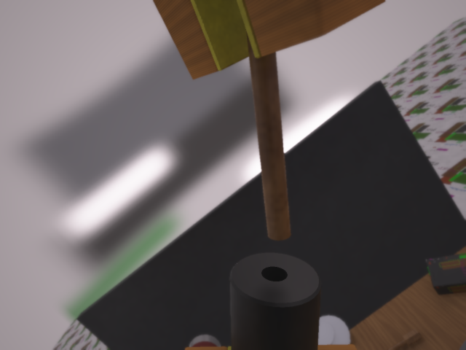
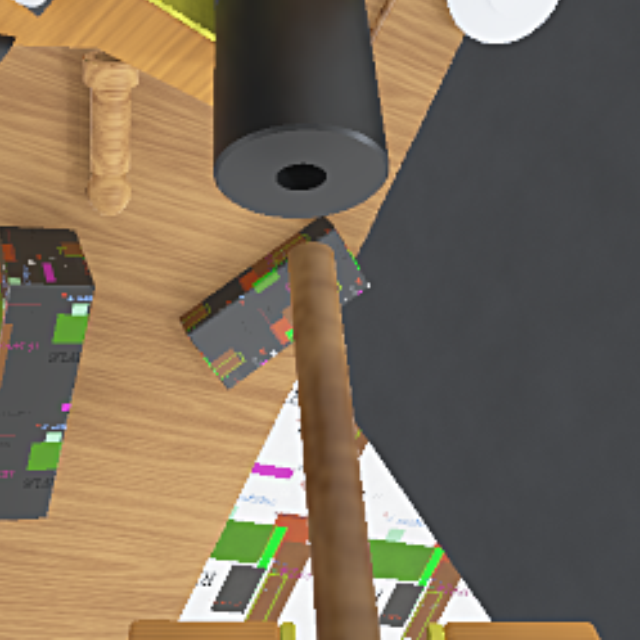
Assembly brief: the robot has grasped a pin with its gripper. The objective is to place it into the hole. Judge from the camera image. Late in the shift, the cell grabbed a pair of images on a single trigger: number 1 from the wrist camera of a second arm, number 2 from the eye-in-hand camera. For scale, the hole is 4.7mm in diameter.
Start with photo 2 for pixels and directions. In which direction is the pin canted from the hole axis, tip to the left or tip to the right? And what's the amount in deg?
1° left

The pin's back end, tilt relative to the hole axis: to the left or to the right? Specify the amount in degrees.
1° right

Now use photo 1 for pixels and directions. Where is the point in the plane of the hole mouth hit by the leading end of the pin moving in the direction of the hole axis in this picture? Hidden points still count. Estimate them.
(278, 269)

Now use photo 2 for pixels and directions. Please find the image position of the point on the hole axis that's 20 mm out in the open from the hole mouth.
(316, 401)

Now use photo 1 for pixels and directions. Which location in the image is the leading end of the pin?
(279, 234)

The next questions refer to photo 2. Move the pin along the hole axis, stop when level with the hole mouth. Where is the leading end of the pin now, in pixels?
(305, 186)

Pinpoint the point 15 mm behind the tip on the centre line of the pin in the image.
(327, 424)

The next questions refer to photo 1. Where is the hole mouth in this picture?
(274, 273)

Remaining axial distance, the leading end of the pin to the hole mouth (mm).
7 mm

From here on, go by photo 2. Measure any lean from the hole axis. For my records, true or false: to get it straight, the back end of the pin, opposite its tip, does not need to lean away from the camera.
False

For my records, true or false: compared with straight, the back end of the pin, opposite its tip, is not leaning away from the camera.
True

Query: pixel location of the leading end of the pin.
(310, 255)

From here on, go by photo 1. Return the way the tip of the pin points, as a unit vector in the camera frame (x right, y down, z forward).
[0.13, 0.96, 0.26]

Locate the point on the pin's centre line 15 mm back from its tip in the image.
(271, 154)

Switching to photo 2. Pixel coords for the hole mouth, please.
(301, 177)

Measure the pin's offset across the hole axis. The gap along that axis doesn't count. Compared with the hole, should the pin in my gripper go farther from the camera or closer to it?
It should go closer to the camera.
